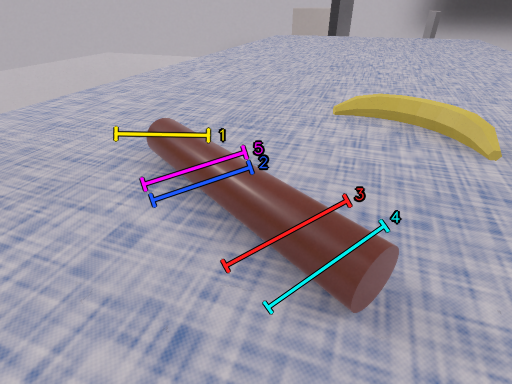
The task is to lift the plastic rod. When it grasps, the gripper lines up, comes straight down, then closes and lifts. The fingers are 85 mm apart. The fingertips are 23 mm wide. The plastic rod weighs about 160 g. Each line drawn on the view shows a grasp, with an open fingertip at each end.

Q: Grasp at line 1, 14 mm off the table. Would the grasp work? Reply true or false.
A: false

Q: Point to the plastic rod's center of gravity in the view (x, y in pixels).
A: [233, 182]
